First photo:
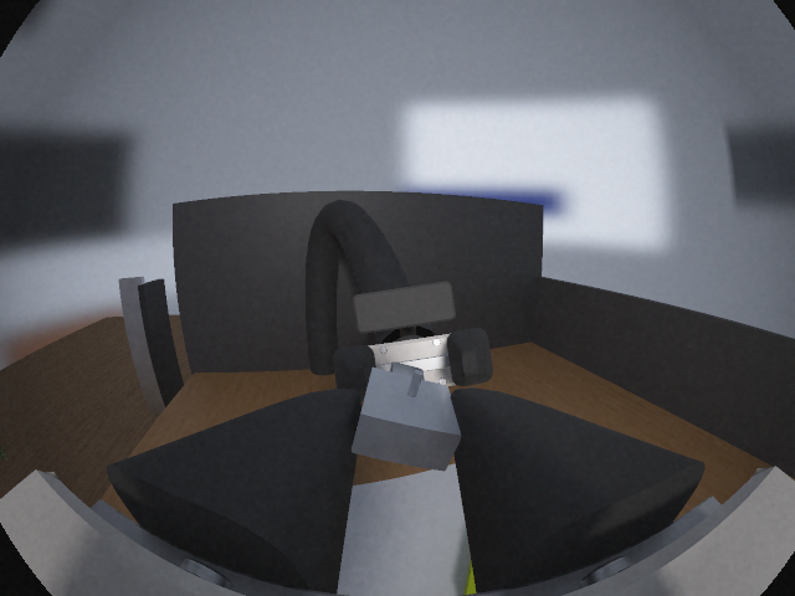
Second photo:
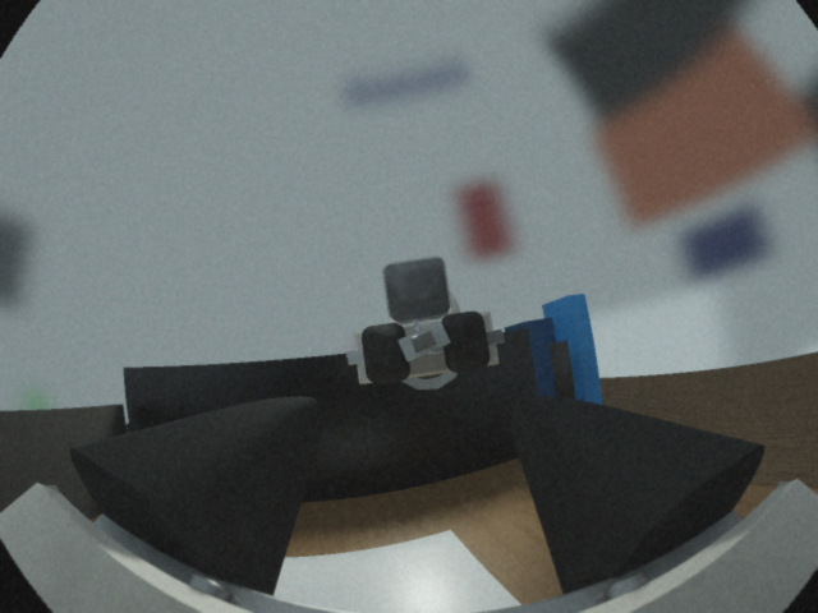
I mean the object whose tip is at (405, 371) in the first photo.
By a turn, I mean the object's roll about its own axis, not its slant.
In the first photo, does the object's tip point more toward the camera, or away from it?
away
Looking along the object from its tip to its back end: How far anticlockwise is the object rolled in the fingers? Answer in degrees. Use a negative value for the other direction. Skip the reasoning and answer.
+15.9
